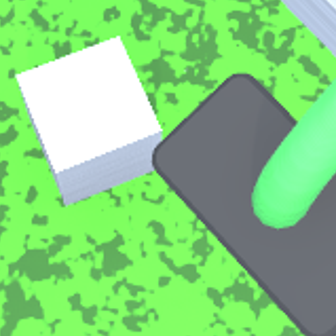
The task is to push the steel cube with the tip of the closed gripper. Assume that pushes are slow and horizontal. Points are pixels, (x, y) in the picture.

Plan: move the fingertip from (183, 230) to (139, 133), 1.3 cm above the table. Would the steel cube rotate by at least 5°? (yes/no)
yes
